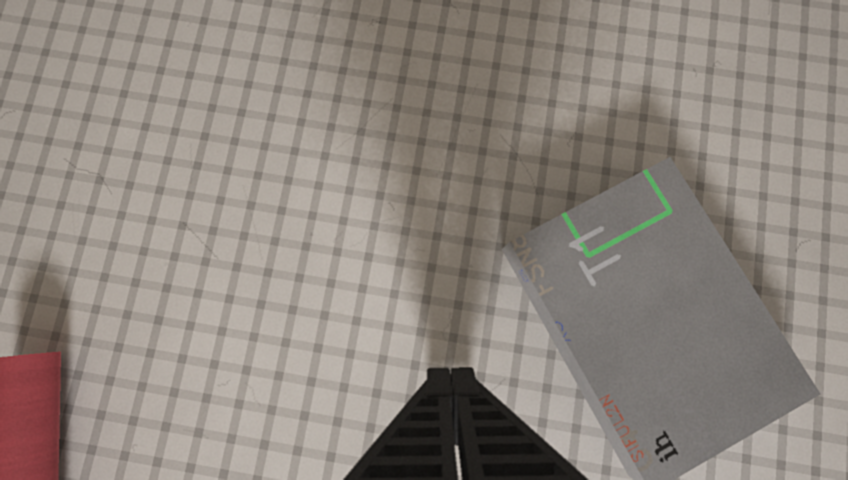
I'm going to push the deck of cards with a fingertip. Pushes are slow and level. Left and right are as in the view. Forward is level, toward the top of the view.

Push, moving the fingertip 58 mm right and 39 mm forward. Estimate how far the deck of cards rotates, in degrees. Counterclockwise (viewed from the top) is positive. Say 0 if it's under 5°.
-31
